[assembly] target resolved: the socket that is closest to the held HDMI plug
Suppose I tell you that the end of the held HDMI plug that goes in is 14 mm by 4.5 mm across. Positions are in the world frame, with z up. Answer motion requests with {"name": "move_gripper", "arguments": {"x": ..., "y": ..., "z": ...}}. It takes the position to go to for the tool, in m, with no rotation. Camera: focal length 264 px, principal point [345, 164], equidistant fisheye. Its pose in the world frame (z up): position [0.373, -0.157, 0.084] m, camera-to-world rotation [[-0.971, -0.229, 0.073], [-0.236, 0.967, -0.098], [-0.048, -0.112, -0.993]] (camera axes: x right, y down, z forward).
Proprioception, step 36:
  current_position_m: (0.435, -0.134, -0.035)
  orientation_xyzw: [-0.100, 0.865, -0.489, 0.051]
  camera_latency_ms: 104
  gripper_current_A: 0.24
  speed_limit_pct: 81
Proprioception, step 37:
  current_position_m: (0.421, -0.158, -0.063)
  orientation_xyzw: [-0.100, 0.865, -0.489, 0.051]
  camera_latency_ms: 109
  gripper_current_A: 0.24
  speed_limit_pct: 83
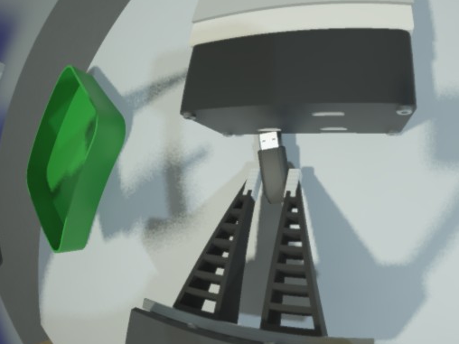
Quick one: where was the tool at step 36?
(0.435, -0.134, -0.035)

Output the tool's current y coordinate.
-0.158 m
